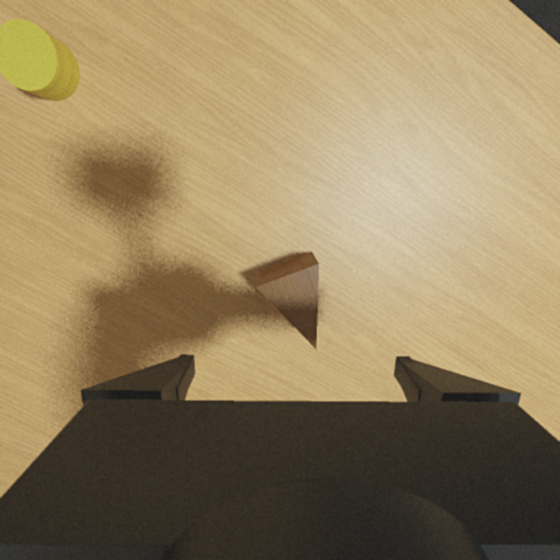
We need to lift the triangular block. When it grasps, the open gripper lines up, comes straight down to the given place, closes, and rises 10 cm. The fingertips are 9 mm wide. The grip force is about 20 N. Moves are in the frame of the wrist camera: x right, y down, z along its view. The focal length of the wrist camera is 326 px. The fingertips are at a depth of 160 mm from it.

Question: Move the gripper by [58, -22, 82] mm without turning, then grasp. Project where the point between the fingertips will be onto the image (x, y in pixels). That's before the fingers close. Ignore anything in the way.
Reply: [368, 306]

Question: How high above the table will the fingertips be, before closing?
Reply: 23 mm

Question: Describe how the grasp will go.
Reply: A finger hits the triangular block on the way in.

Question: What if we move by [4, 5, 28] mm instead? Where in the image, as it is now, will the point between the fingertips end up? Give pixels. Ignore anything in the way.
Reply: [299, 361]

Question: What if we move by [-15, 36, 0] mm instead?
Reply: [264, 438]

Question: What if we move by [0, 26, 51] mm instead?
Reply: [291, 384]

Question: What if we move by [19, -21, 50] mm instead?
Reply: [321, 312]

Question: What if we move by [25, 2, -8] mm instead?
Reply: [348, 373]

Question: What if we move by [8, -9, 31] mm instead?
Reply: [306, 336]

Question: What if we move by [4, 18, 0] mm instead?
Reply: [302, 401]

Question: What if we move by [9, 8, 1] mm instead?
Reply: [313, 380]
